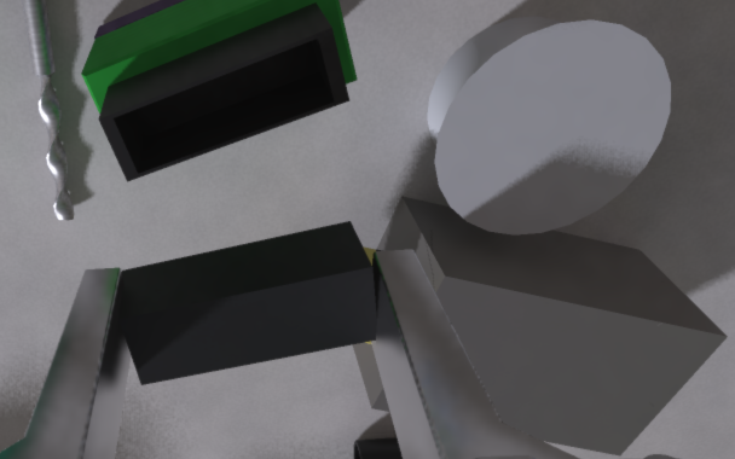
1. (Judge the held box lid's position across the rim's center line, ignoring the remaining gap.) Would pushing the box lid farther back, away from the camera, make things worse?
Yes
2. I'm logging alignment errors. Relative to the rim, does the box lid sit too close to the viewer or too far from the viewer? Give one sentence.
It sits too far from the viewer.
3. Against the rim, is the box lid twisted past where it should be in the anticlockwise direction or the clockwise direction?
clockwise
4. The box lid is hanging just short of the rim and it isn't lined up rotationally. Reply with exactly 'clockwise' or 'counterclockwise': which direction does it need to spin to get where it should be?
counterclockwise
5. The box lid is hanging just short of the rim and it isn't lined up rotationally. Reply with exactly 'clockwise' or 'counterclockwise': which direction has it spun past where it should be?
clockwise
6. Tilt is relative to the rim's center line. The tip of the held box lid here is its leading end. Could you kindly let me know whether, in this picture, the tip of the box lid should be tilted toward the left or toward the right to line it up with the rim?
The tip should be tilted toward the right.
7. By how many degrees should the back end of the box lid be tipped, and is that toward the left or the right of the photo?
2°, toward the left.
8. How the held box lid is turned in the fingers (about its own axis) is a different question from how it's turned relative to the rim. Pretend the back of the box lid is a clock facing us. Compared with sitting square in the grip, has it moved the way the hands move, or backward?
It has moved backward, 7°.
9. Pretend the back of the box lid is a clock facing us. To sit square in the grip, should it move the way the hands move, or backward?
It should move the way the hands move, 7°.
